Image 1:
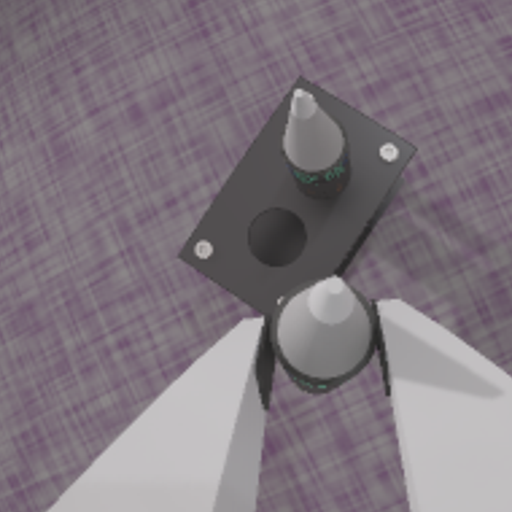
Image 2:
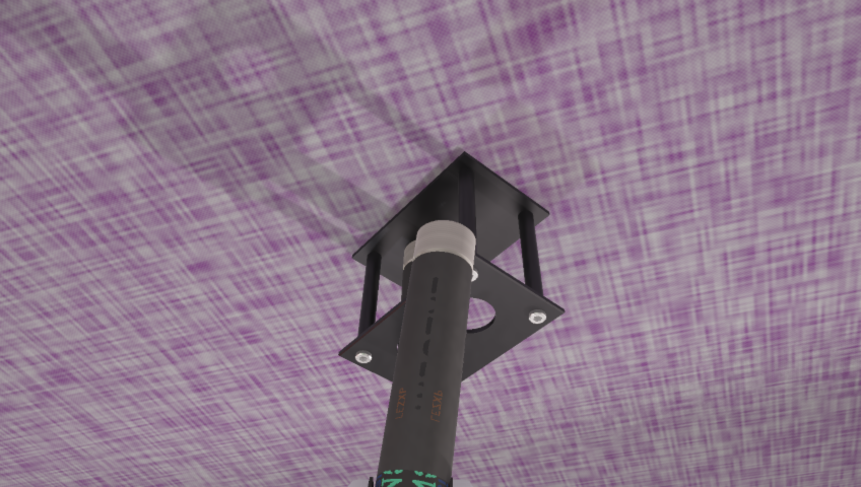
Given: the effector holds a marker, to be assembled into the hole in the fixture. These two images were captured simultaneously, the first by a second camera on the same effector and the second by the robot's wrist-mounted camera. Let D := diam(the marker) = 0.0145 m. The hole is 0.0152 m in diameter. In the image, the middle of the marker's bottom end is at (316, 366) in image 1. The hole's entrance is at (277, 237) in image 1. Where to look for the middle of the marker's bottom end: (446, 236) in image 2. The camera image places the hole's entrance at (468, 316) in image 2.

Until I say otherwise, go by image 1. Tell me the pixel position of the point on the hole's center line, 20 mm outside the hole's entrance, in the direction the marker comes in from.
(265, 227)

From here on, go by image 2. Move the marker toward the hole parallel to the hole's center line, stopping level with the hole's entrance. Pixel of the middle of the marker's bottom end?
(446, 227)

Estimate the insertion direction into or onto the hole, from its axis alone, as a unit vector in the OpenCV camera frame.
[0.02, -0.69, 0.73]

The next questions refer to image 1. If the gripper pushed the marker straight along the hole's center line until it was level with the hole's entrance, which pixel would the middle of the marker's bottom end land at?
(317, 364)

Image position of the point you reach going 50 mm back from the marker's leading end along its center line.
(321, 346)

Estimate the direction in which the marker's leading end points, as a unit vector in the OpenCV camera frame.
[-0.03, 0.13, 0.99]

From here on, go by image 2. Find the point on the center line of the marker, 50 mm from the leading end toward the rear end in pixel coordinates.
(420, 427)

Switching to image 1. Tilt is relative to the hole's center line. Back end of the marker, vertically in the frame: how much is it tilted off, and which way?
10°, up

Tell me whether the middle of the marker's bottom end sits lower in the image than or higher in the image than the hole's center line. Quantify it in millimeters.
Lower, 32 mm

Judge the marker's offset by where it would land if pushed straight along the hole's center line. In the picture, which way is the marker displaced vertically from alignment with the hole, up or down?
Down

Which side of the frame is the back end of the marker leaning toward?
Right

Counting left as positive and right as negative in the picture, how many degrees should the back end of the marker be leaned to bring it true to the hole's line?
5°

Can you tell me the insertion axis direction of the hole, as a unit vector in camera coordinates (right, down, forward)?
[0.06, -0.04, 1.00]

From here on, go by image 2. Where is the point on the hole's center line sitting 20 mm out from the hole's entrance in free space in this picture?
(470, 374)

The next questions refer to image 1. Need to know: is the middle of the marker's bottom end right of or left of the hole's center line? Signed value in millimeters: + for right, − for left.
+10

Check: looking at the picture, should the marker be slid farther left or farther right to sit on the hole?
Farther left

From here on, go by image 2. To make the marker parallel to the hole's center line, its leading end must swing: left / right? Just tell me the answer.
Left

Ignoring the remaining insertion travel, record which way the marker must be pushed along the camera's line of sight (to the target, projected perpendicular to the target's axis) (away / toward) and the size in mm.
Away, 34 mm
